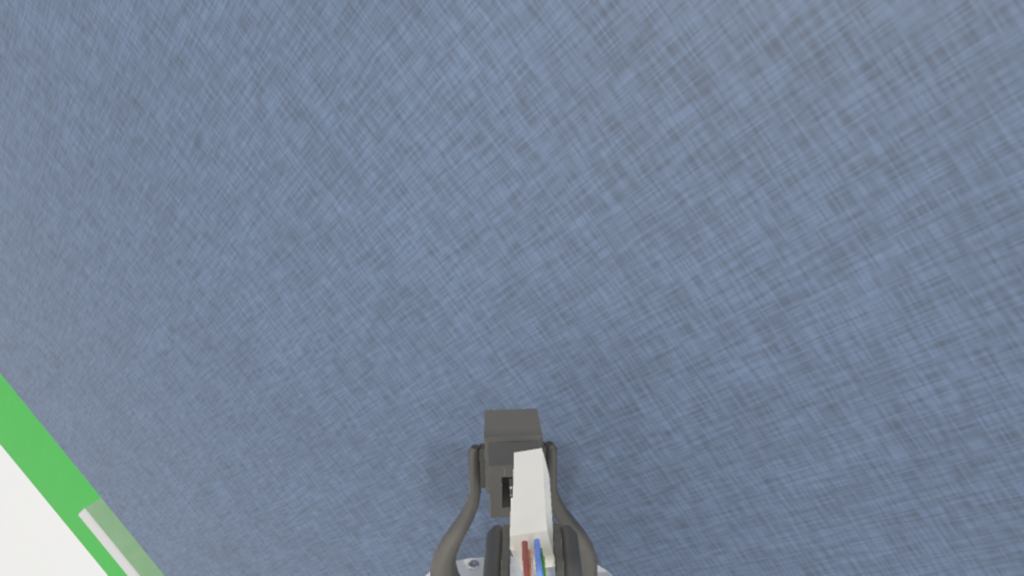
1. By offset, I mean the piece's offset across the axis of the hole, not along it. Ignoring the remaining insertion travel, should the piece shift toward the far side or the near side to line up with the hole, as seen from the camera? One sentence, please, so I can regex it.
It should shift toward the far side.
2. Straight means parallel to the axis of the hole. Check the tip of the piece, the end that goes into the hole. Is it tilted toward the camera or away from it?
Toward the camera
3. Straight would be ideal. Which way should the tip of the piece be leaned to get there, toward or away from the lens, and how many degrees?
Away from the lens, 6.8°
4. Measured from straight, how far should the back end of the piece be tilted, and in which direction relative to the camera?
6.8°, toward the camera
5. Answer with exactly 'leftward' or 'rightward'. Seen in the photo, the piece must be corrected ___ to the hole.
leftward
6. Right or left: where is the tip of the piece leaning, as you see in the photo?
right
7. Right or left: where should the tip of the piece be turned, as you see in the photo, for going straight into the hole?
left
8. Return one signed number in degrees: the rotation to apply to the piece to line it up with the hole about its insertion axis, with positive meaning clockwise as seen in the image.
12.3
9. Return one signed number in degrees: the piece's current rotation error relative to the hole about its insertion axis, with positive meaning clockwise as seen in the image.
-12.3
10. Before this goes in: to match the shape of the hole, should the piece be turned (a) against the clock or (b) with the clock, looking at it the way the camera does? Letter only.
b
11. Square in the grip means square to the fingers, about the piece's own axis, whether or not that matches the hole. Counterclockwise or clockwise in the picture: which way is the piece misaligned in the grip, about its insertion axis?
counterclockwise
